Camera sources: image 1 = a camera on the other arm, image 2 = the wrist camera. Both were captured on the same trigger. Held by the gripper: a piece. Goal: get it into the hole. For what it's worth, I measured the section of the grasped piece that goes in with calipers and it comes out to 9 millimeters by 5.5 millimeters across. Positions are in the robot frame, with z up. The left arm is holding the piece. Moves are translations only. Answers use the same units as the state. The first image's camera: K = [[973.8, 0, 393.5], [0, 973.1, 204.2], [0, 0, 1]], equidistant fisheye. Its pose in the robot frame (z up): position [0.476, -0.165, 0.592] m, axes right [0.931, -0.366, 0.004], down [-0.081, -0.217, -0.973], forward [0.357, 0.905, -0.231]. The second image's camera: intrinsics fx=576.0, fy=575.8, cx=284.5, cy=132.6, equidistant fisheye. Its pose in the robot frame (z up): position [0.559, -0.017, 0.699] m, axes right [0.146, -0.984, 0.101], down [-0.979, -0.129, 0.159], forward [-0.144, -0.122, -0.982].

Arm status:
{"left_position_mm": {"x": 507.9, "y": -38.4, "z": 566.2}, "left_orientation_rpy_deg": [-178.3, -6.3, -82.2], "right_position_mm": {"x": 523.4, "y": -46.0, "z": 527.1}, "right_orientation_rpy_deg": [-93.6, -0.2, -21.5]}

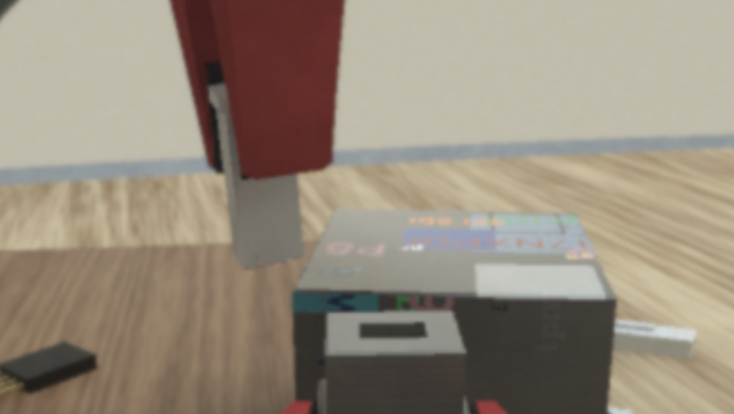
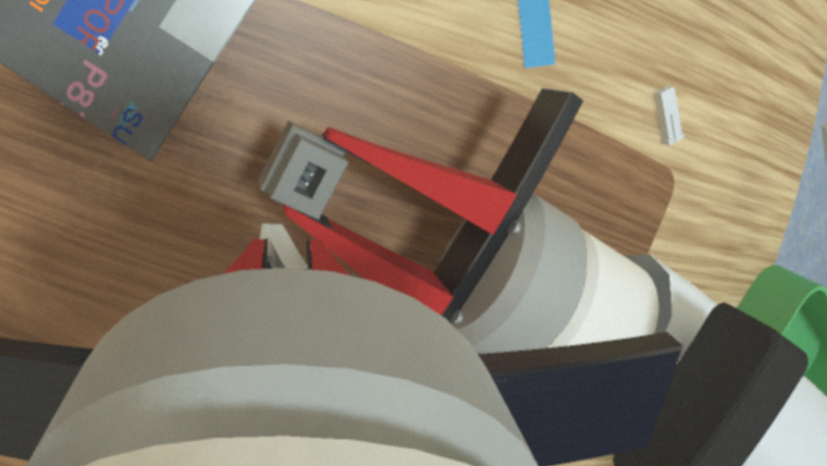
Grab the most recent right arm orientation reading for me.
[-93.6, -0.2, -21.5]
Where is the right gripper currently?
{"x": 523.4, "y": -46.0, "z": 527.1}
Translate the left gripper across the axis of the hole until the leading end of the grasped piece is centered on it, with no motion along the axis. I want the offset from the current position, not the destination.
{"x": 15.0, "y": -10.3, "z": -0.1}
